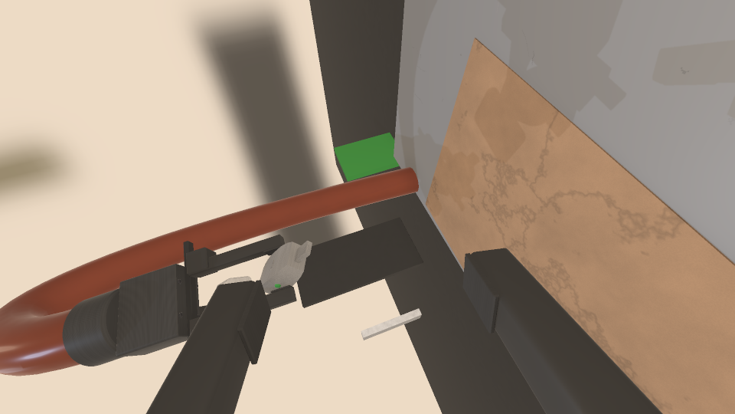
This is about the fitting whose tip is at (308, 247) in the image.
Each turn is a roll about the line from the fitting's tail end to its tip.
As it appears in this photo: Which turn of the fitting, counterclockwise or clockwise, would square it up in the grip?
Counterclockwise

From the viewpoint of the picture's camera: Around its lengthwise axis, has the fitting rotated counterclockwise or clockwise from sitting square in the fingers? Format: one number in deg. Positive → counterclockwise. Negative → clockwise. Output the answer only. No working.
-26

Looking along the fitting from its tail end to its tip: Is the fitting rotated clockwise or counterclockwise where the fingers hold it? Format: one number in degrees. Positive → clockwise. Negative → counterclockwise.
-26

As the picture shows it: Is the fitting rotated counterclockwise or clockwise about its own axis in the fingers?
Clockwise

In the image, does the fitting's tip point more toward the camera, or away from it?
Toward
